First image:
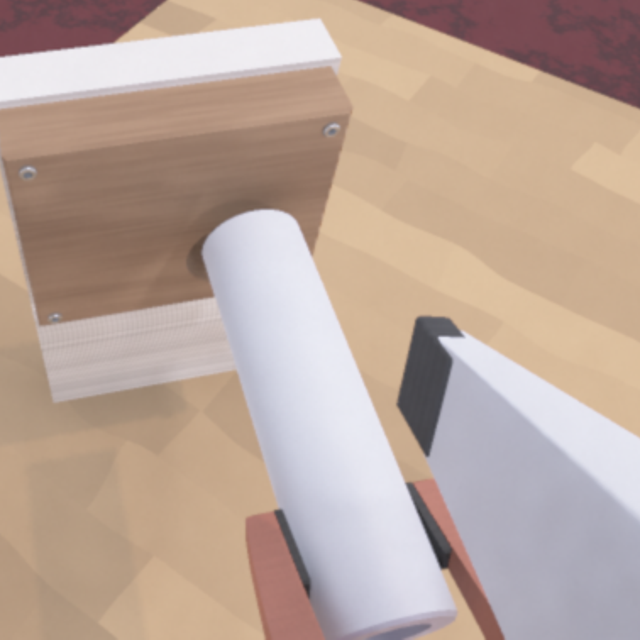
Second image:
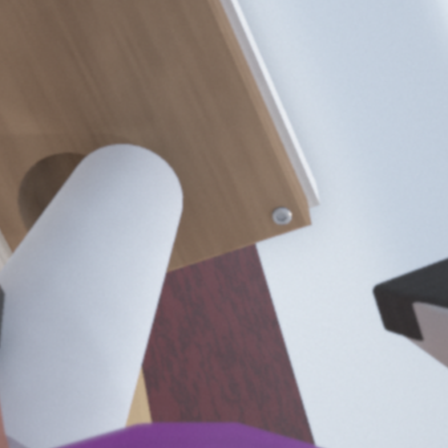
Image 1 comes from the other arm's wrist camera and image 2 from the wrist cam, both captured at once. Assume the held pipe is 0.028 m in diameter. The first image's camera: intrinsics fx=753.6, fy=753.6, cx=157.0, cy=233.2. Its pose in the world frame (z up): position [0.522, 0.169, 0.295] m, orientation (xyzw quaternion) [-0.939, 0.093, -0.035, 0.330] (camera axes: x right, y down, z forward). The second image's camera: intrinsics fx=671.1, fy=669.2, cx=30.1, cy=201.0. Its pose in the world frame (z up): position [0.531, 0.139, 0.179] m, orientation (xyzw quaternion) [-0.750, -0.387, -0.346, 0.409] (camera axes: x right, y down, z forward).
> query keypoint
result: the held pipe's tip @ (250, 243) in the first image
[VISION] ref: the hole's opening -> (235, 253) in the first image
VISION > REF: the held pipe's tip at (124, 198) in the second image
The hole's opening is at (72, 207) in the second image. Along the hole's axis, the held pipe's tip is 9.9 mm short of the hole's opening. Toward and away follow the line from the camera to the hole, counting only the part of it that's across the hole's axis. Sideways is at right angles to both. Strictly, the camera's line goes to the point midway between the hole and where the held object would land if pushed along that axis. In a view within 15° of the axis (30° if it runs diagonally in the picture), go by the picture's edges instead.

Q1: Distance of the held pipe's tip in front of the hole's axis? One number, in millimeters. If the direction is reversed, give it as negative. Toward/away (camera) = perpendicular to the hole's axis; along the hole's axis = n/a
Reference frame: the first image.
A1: +16.8
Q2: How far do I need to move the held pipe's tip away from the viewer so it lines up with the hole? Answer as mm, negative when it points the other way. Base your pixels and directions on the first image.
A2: +16.8
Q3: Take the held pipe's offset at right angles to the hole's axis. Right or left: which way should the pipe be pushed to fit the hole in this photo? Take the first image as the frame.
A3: It should be pushed to the left.
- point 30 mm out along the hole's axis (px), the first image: (263, 336)
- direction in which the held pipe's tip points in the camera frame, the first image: [-0.20, -0.76, 0.61]
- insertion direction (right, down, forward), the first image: [-0.20, -0.76, 0.61]
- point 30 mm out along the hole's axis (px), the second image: (40, 256)
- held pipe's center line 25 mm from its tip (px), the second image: (103, 241)
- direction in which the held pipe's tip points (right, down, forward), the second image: [0.30, -0.37, 0.88]
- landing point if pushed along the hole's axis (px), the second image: (131, 185)
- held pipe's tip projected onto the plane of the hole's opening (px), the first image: (241, 216)
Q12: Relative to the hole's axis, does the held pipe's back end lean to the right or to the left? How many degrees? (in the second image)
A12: 0°
